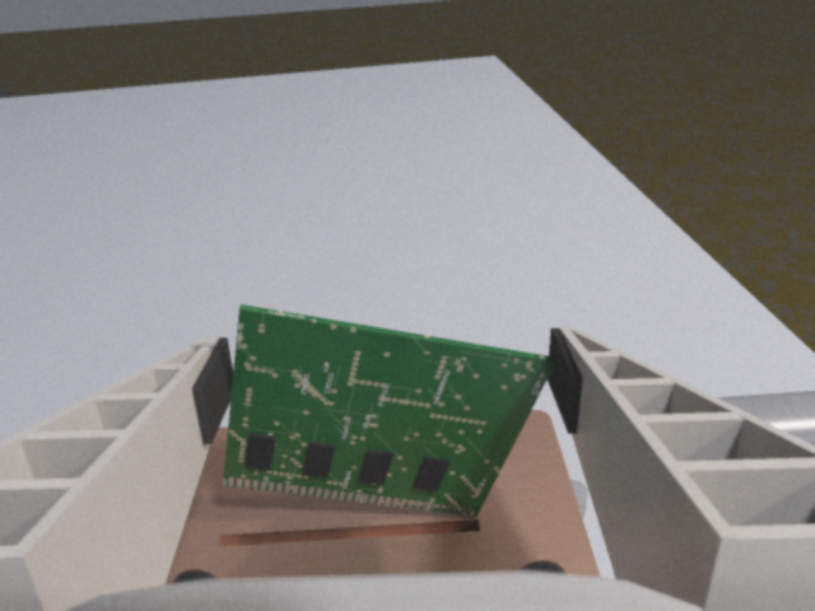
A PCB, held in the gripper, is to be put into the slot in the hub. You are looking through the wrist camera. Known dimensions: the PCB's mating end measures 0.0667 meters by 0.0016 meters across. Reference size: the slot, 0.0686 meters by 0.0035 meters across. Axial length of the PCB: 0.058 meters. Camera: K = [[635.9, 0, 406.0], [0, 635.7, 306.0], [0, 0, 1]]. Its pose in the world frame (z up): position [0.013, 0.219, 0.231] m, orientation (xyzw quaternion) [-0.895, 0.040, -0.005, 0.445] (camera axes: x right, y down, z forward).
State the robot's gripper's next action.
Swing the PCB's tail end 14° left and 3° away from the camera, pivoting on its lower end. Move the PCB 0.22 cm left and 0.38 cm toward the camera. Then slide it straight in.

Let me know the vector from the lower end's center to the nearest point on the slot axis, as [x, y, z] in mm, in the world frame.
[-1.8, -4.0, 0.0]

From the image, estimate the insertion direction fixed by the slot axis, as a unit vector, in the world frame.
[0.00, 0.00, -1.00]

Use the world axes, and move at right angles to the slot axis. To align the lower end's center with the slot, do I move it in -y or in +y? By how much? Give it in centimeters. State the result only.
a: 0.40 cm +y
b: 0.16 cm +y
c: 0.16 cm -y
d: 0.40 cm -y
d

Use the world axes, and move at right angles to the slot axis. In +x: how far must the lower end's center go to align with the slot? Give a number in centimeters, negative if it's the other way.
-0.18

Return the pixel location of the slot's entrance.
(349, 533)

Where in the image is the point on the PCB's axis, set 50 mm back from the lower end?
(395, 361)

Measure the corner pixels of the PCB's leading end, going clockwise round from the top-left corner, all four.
(228, 481), (471, 511), (472, 517), (227, 486)

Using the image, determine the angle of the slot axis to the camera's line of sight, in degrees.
34°

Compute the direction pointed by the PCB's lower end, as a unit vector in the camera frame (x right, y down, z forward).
[-0.23, 0.77, 0.59]

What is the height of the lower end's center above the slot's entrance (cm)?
0.86 cm

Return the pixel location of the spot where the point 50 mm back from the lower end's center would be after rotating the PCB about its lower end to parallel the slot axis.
(335, 355)

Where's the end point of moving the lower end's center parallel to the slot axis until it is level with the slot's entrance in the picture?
(356, 519)
